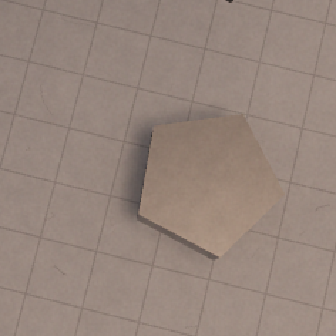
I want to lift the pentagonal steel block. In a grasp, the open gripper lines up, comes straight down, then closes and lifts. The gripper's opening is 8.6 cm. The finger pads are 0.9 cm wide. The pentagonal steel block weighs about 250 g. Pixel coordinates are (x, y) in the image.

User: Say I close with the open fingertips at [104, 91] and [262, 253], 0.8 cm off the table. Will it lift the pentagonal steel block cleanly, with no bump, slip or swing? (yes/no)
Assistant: yes
